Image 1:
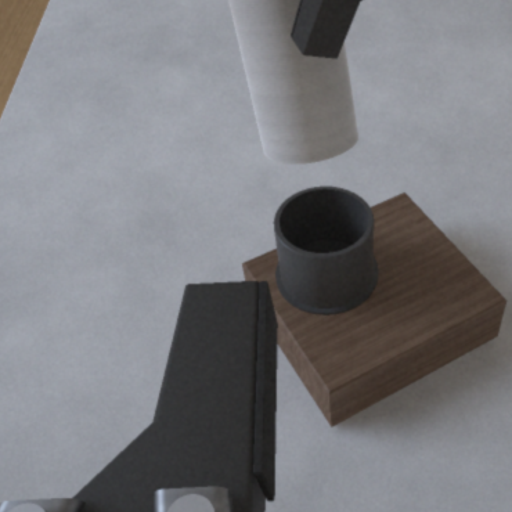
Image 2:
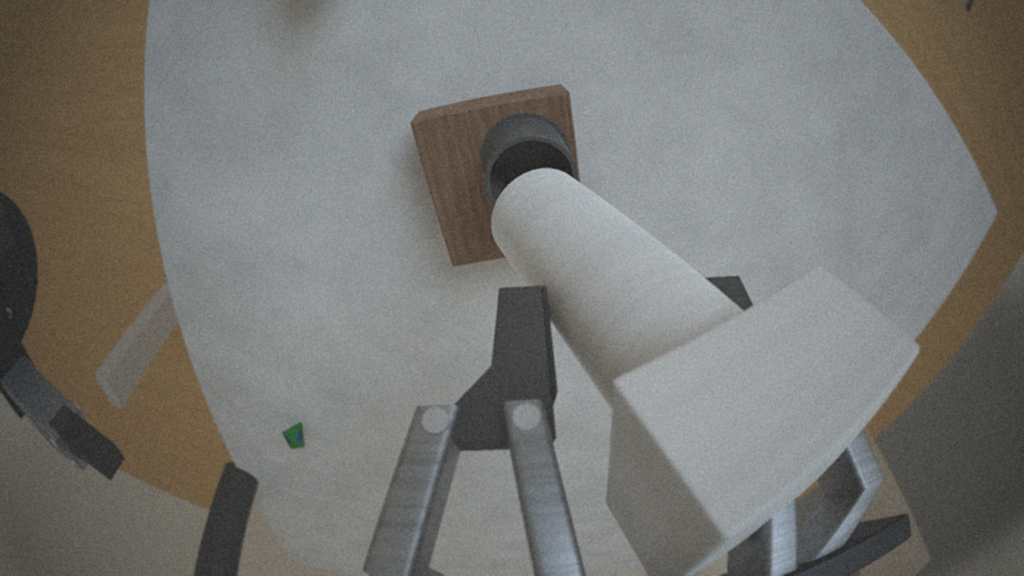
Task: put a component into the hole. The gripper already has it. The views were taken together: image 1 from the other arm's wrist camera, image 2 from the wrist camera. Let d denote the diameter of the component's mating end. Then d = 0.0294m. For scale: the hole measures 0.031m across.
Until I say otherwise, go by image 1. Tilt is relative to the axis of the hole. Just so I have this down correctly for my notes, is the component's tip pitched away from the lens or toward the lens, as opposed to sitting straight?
Toward

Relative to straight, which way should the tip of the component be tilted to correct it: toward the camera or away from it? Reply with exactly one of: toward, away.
away

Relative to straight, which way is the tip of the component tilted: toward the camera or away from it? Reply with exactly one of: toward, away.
toward

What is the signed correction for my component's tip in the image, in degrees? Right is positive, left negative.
-6.2°

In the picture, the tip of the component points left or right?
right

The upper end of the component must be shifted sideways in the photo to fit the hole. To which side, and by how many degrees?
Right, 6.2°

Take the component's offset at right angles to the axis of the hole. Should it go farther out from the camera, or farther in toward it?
Farther out from the camera, 1.5 mm.

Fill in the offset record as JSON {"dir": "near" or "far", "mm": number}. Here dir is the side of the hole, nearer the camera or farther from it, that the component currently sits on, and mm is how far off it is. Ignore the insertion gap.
{"dir": "near", "mm": 1.5}

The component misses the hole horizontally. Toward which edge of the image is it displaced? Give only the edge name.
left

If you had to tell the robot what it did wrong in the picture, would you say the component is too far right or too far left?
I'd say it's too far left.
